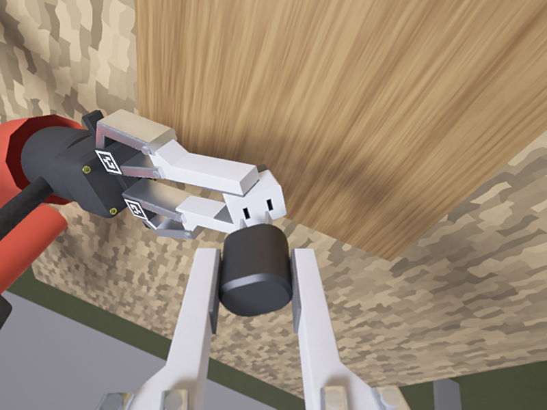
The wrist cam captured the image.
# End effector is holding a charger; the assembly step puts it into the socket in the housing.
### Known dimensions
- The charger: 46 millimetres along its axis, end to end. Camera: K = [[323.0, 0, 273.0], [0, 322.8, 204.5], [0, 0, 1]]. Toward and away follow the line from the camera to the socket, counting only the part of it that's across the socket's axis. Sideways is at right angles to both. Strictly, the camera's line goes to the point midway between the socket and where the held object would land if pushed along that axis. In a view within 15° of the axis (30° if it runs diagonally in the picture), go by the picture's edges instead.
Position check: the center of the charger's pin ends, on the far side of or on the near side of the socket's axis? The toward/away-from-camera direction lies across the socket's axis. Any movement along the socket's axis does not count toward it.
near side

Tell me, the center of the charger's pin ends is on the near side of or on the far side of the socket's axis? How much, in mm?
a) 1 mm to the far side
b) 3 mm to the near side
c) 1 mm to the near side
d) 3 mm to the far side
b

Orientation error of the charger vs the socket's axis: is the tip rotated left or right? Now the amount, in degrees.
17.1 degrees right

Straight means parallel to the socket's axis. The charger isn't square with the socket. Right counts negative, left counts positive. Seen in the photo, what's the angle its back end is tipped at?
17.1°

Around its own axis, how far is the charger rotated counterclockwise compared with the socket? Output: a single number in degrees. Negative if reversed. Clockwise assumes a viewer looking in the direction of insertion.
9.4

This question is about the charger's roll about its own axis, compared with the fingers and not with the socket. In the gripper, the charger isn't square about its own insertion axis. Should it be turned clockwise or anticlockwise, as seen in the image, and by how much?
clockwise, 22.4°

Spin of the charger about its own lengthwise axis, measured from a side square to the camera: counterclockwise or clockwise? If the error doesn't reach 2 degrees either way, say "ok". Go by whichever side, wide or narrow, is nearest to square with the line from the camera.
counterclockwise
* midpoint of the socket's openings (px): [258, 209]
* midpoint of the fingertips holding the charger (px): [256, 261]
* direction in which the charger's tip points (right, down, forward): [-0.04, -0.62, 0.78]
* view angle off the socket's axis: 37.7 degrees
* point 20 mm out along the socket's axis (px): [270, 232]
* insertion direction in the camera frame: [-0.32, -0.53, 0.78]
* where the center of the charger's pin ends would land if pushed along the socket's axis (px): [251, 208]
